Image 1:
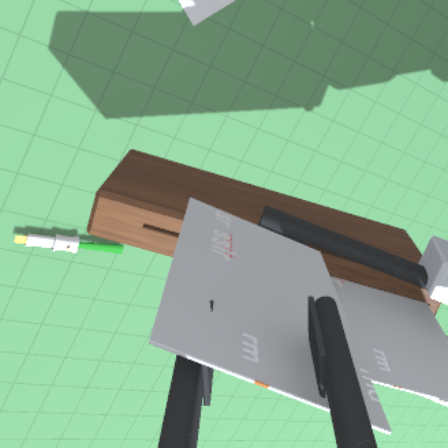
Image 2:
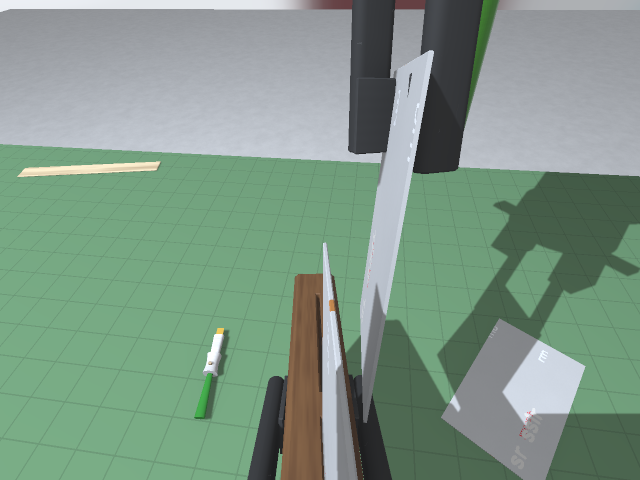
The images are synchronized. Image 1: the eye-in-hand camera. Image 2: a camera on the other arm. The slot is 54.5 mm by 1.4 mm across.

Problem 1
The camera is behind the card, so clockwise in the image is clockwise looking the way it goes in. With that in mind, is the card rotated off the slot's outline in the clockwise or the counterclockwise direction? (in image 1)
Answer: It's rotated off in the clockwise direction.

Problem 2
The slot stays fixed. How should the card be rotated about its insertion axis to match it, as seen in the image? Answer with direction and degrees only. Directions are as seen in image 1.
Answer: counterclockwise 7 degrees

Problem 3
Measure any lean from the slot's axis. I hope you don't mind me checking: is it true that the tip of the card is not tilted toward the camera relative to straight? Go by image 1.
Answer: Yes

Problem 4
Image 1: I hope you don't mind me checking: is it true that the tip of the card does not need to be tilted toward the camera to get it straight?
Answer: No

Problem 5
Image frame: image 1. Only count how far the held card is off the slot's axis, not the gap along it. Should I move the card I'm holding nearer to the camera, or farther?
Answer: I should move it farther.

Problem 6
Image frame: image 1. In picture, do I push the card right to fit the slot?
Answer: No

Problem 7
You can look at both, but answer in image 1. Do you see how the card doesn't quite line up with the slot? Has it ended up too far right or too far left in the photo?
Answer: It's ended up too far right.

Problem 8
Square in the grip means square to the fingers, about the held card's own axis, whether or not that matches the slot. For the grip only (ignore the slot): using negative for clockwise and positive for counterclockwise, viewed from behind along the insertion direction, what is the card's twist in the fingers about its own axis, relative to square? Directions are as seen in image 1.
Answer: -27°

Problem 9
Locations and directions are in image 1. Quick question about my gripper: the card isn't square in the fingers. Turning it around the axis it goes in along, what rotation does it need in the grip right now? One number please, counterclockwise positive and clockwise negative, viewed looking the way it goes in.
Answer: 27°

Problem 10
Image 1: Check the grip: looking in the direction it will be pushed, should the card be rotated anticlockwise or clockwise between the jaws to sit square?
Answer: It should be rotated anticlockwise between the jaws.
